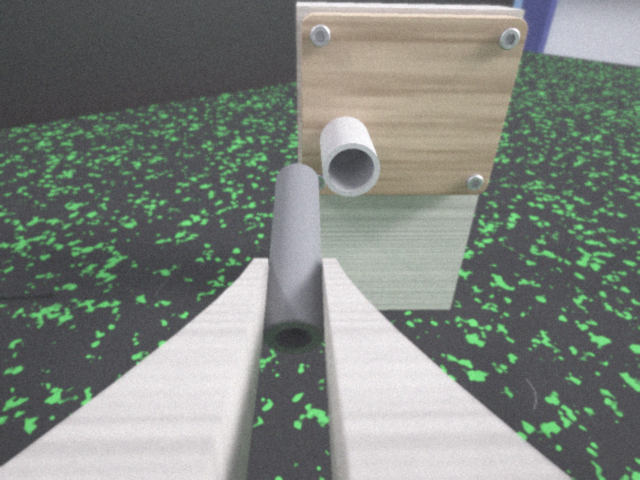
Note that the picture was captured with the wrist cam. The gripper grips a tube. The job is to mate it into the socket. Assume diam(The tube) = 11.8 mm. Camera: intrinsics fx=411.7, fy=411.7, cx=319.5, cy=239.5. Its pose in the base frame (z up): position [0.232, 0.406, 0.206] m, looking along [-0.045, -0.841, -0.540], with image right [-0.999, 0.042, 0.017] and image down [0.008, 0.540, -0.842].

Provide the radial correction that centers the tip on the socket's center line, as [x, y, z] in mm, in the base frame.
[-15.4, 0.2, 1.7]

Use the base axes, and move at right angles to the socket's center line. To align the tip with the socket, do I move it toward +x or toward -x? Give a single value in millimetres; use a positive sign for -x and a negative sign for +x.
15.4

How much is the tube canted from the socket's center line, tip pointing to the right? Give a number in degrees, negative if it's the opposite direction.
1

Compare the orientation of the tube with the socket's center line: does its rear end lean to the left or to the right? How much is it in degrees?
1° left

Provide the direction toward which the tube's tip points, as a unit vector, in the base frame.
[-0.01, -0.98, 0.19]

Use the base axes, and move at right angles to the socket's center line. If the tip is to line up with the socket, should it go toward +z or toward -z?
+z

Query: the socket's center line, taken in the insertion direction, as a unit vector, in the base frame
[-0.01, -1.00, 0.00]

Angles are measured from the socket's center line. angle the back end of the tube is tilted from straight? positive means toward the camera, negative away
-11°

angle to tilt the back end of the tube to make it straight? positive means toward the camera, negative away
+11°
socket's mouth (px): (351, 170)
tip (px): (297, 181)
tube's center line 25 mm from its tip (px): (295, 244)
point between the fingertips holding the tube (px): (295, 271)
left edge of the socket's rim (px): (328, 173)
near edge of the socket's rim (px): (350, 148)
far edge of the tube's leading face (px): (299, 198)
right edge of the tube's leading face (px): (318, 179)
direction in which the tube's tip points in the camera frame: [-0.03, -0.69, 0.72]
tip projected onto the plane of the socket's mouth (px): (297, 175)
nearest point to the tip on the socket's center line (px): (352, 176)
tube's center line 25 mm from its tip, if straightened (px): (295, 227)
